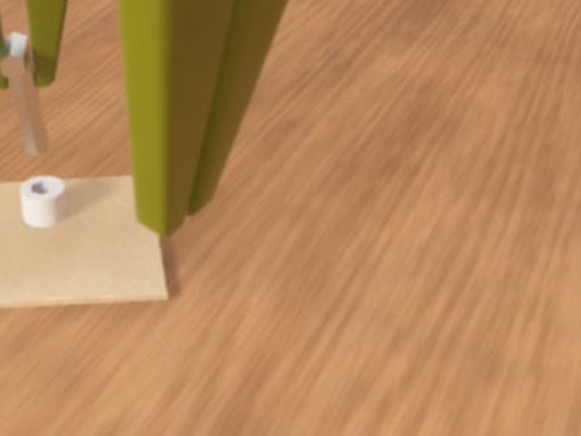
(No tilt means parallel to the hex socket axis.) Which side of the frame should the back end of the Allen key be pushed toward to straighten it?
Right
